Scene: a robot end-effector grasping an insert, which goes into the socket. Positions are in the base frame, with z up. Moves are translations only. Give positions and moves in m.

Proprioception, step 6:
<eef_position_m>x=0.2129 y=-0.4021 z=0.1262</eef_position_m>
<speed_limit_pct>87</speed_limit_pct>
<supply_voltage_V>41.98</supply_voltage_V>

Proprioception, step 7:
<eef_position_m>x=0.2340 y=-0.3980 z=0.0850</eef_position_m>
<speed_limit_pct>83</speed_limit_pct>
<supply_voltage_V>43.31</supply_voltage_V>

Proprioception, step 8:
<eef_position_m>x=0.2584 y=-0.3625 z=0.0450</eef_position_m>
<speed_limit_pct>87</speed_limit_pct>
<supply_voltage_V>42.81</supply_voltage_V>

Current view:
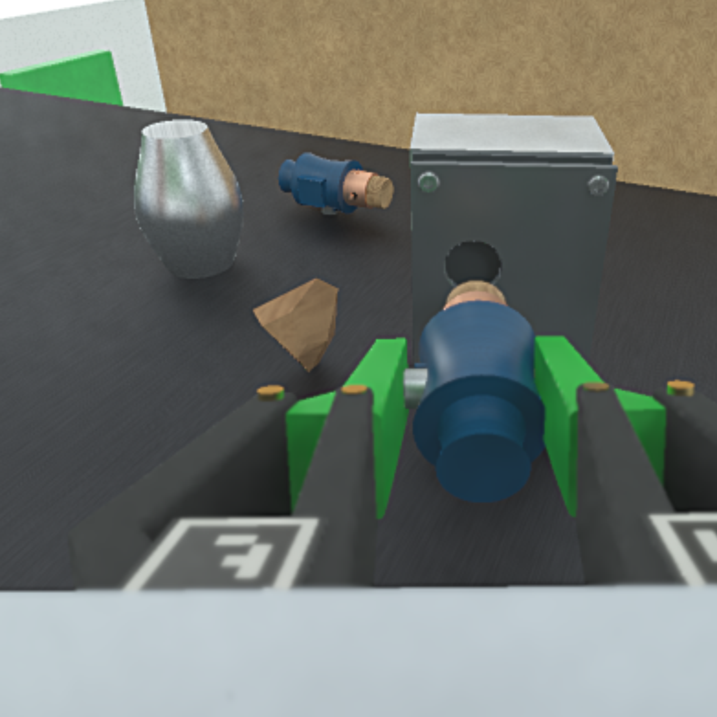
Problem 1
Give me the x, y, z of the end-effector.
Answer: x=0.2584 y=-0.3625 z=0.0450

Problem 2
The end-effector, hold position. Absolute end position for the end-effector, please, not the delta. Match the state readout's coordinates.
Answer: x=0.2584 y=-0.3625 z=0.0450

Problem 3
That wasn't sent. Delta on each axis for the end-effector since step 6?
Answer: x=0.0455 y=0.0396 z=-0.0812
